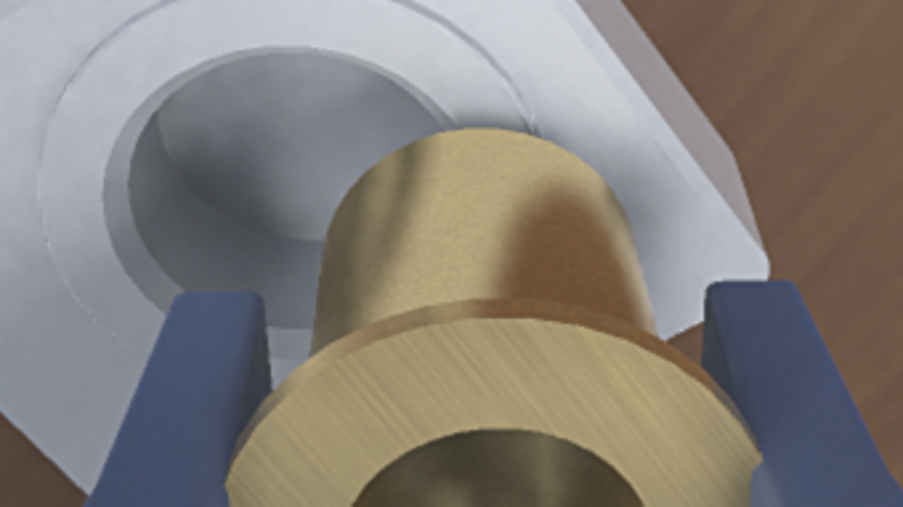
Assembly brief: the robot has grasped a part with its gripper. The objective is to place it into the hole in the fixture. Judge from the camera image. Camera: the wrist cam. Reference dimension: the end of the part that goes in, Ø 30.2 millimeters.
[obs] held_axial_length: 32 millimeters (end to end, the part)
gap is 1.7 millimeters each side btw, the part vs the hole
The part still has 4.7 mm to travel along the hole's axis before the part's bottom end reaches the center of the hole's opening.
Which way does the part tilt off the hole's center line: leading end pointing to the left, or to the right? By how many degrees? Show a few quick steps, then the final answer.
Leading end at (479, 268)
20 mm back along its center line: (488, 430)
If it were straight, that would be at (484, 447)
The difference has a component of 2.4 px to the right
At about 12.36 px/mm, that's 2.4 / 12.36 = 0.2 mm
Its rear end leans asin(0.2 / 20) = 1° that way, so its leading end points to the left
=> Left, 1°

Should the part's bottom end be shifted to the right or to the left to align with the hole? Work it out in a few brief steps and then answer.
Leading end at (479, 268), hole at (294, 210)
Gap along the axis ≈ 4.7 mm
Pushed straight in, it lands at (478, 234)
Its miss has a component of 185.2 px to the right
Scale that way ≈ 10.11 px/mm
Offset = 185.2 / 10.11 = 18.3 mm
=> Left

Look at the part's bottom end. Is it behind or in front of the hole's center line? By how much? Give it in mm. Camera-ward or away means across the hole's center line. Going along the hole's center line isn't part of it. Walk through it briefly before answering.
Leading end at (479, 268), hole at (294, 210)
Gap along the axis ≈ 4.7 mm
Pushed straight in, it lands at (478, 234)
Its miss has a component of 12.9 px away from the viewer
Scale that way ≈ 8.26 px/mm
Offset = 12.9 / 8.26 = 1.6 mm
=> Behind, 1.6 mm

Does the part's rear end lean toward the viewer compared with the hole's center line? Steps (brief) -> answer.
If it were straight, the part would be seen about 42° from end-on
It's seen about 37° from end-on
Its rear end leans 42 - 37 = 5° toward the viewer, so its leading end points away from the viewer
=> Yes
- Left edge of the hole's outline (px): (123, 200)
